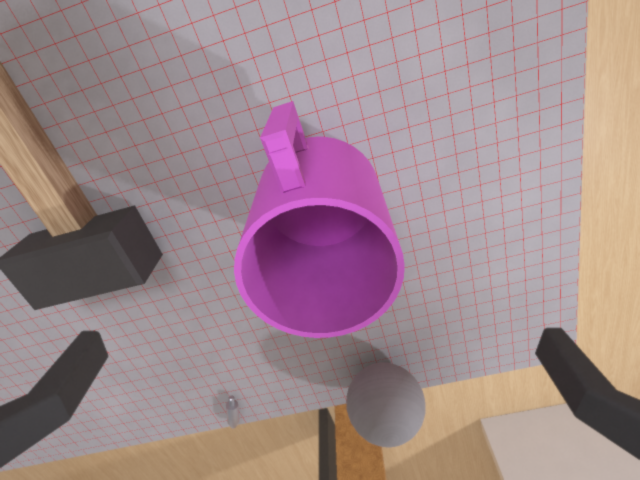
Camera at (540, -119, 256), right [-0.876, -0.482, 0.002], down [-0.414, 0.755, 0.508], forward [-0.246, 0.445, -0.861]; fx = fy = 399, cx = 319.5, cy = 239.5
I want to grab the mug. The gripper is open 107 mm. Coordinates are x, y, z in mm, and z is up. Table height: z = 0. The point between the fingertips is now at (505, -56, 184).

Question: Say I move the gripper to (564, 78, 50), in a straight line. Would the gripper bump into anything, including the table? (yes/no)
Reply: yes

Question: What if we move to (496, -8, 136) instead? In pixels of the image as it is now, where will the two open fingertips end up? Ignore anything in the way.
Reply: (152, 340) and (413, 338)

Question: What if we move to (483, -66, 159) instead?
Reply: (222, 287) and (574, 285)
